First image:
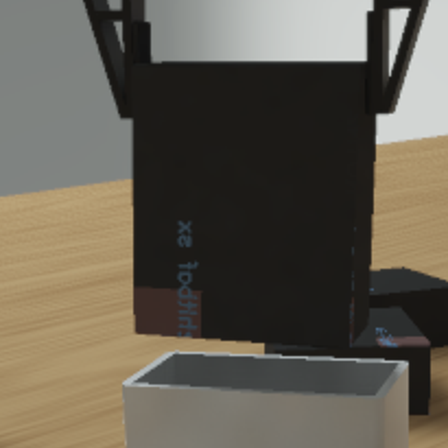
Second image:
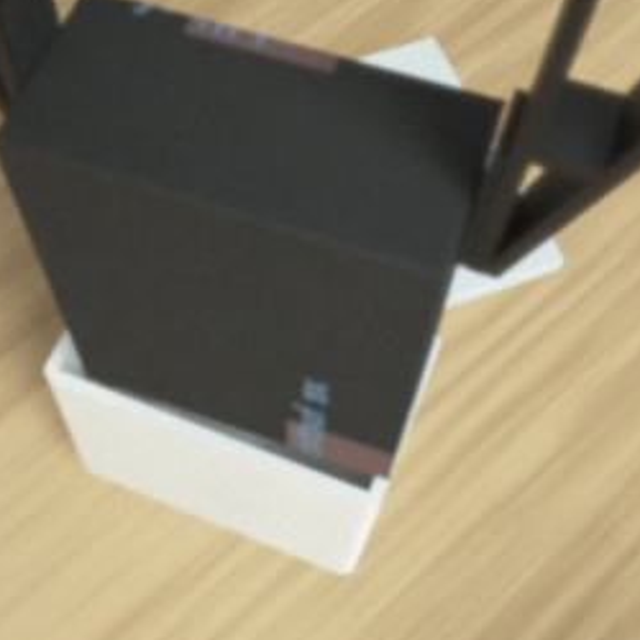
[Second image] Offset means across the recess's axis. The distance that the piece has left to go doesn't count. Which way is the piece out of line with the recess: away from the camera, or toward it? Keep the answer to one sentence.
It is out of line toward the camera.

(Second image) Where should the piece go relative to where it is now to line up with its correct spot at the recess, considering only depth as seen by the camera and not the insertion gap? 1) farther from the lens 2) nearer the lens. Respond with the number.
1

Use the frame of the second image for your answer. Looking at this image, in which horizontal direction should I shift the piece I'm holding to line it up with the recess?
To the left.

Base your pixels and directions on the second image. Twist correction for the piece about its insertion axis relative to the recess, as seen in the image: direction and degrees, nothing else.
clockwise 2°

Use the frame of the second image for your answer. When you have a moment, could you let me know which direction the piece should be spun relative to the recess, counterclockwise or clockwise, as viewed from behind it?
Clockwise

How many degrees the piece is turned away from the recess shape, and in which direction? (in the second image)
2° counterclockwise

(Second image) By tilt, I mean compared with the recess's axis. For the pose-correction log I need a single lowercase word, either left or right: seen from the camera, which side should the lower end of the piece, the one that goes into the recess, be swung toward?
left

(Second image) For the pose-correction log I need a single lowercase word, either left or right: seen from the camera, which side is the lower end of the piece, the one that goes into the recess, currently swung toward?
right
